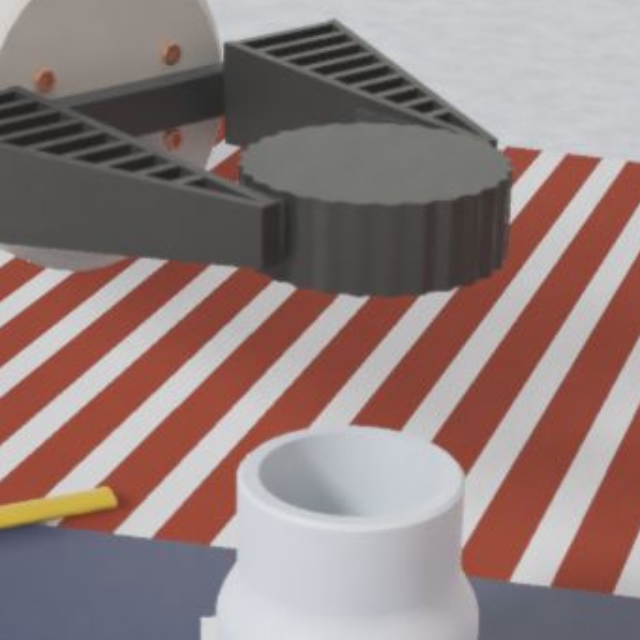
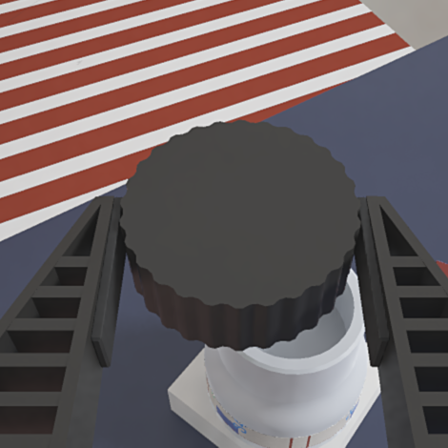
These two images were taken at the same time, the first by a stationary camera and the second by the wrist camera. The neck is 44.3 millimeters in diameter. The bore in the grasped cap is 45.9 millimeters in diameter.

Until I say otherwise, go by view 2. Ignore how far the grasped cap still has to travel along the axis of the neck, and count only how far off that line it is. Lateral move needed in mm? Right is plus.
14 mm
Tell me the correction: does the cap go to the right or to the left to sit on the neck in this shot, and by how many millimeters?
To the right, 14 millimeters
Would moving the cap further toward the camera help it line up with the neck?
No
